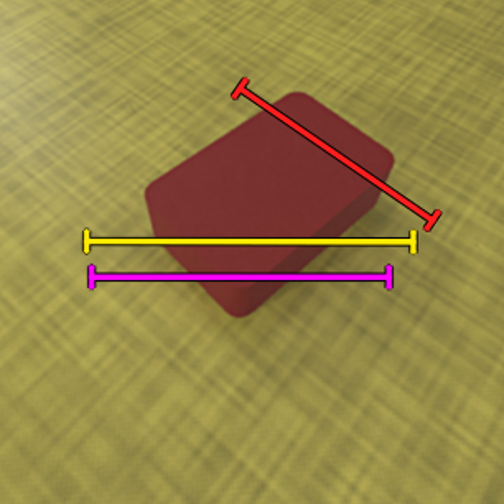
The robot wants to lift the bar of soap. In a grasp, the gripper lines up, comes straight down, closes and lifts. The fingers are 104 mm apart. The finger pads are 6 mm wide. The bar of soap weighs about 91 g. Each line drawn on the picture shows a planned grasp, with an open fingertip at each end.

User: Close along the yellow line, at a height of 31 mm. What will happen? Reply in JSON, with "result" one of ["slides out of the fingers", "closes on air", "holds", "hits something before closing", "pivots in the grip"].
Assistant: {"result": "closes on air"}
